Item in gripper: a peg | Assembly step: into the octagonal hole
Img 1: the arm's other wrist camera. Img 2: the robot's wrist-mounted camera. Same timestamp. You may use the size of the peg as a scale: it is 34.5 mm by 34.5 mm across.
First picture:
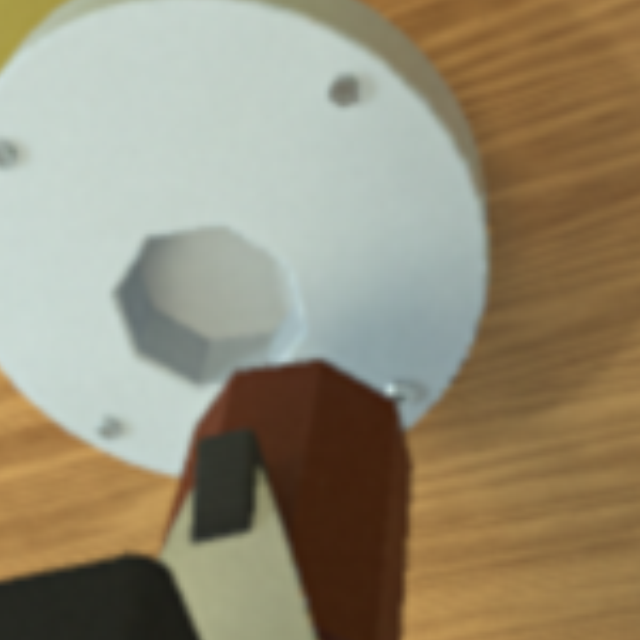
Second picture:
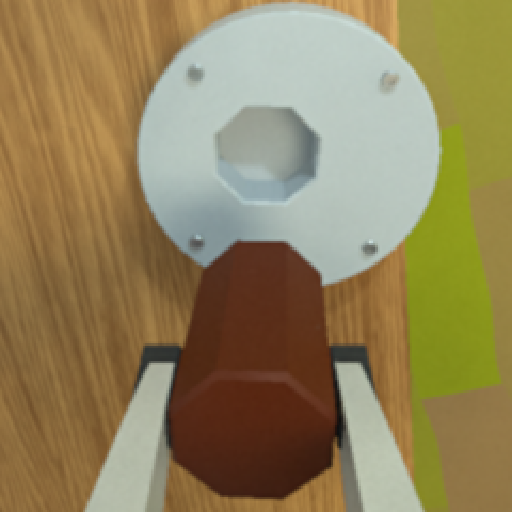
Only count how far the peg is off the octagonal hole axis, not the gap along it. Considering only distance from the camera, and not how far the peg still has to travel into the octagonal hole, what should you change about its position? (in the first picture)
Move it farther from the camera

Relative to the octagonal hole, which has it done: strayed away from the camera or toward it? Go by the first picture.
toward

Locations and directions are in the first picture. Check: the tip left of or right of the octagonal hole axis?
right

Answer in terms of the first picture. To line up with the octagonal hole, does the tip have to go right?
no
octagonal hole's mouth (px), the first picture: (209, 312)
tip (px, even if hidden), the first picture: (304, 441)
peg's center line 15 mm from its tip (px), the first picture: (294, 502)
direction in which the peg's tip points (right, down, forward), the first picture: [0.14, -0.69, 0.71]
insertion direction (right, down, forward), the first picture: [0.12, -0.66, 0.74]
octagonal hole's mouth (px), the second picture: (266, 157)
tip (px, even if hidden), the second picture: (261, 290)
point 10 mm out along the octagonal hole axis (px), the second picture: (266, 168)
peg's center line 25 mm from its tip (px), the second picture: (257, 346)
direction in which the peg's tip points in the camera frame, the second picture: [0.05, -0.35, 0.94]
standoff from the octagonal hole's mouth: 45.6 mm
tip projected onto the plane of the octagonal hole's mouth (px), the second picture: (262, 216)
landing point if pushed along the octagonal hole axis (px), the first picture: (324, 298)

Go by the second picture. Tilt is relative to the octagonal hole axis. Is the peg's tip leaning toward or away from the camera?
It's leaning away from the camera.

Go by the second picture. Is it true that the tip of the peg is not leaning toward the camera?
Yes
